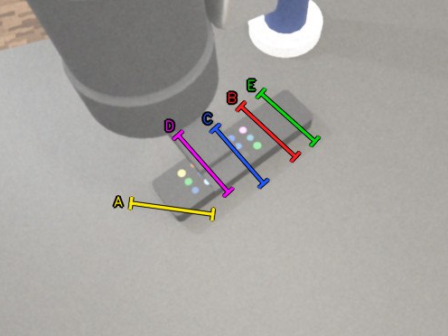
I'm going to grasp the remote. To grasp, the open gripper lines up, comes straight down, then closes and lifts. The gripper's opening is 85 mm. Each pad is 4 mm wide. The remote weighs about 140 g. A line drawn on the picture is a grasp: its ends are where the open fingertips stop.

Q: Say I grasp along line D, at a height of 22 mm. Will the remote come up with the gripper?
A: No.
